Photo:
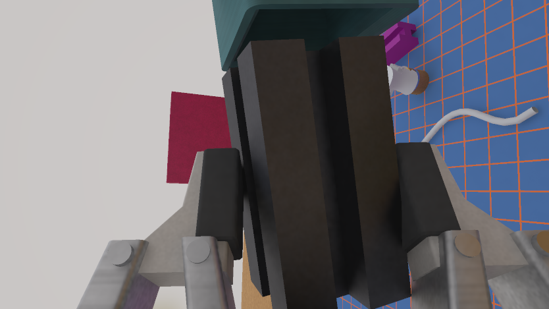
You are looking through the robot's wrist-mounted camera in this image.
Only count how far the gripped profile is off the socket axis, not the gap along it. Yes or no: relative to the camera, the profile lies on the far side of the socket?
No
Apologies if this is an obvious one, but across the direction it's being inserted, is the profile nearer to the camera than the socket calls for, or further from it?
nearer
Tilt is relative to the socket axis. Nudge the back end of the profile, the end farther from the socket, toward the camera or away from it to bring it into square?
Toward the camera
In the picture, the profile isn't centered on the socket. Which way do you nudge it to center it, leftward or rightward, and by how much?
Rightward, 3.7 mm
